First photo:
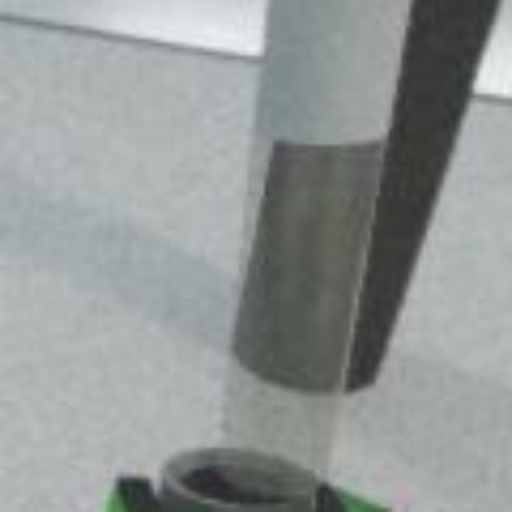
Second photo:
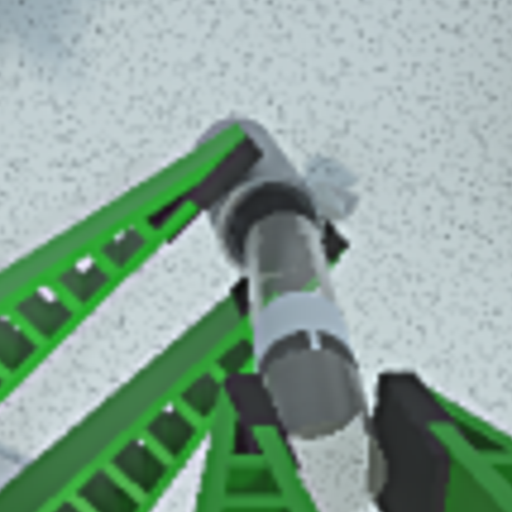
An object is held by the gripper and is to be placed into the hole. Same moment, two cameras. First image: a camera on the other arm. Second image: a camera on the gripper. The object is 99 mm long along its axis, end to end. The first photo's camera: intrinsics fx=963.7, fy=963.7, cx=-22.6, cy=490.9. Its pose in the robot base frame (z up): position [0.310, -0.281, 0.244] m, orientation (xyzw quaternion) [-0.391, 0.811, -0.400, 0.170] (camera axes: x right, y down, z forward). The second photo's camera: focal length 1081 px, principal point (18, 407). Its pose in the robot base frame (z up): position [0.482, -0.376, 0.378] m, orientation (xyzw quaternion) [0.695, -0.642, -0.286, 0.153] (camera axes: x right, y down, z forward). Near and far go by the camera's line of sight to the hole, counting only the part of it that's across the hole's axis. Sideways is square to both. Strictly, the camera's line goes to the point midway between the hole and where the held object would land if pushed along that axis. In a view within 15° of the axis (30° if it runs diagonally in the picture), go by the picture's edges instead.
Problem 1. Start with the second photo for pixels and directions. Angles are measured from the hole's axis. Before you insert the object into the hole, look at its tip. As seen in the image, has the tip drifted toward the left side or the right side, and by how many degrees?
The right side, 5 degrees
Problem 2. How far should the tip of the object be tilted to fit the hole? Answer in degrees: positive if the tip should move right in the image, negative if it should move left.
-5°
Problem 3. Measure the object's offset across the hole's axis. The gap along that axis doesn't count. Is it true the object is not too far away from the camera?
No
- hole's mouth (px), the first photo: (238, 476)
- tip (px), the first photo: (271, 474)
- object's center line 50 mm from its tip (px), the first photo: (319, 129)
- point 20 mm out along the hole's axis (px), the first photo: (255, 350)
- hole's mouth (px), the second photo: (270, 228)
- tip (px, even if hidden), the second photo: (282, 246)
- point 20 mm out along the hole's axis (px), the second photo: (284, 254)
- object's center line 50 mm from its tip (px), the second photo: (299, 334)
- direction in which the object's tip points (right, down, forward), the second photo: [0.15, -0.45, 0.88]
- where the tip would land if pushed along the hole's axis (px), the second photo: (281, 245)
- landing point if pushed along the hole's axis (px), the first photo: (270, 479)
